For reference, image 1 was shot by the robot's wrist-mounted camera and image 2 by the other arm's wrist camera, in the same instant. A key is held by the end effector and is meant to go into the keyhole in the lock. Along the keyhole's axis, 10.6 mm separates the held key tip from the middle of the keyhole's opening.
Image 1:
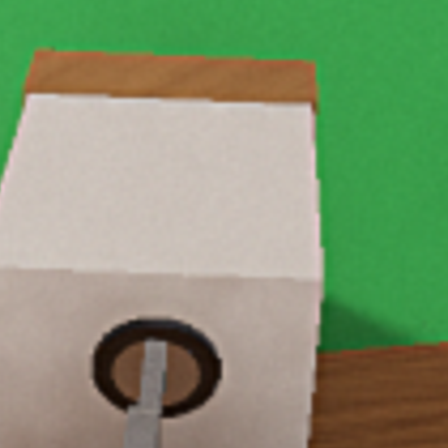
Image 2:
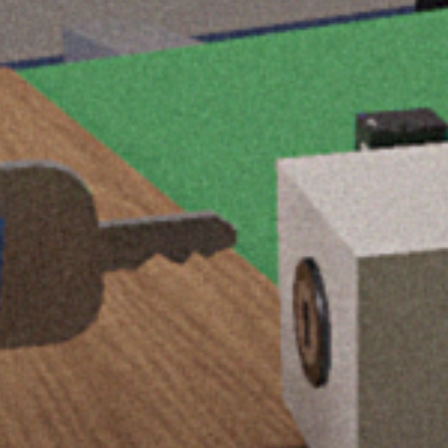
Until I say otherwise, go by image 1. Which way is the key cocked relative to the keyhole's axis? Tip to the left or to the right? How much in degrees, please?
0°
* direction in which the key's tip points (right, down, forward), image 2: [0.99, -0.12, 0.11]
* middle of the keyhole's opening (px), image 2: [306, 323]
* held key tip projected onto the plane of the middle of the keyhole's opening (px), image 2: [306, 227]
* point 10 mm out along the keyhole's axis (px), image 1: [151, 422]
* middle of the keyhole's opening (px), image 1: [156, 373]
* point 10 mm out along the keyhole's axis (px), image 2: [242, 330]
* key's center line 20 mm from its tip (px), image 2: [100, 248]
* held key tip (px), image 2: [235, 234]
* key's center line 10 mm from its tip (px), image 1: [151, 398]
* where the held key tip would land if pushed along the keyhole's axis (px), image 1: [162, 295]
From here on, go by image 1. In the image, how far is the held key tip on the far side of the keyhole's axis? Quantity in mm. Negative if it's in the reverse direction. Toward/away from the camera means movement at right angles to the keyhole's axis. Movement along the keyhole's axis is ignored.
-15.5
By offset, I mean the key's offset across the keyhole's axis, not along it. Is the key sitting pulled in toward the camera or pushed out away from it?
Pulled in toward the camera, 15.5 mm.
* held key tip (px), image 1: [157, 346]
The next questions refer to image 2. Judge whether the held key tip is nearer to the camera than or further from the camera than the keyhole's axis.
nearer
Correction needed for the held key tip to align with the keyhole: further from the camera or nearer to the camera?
further
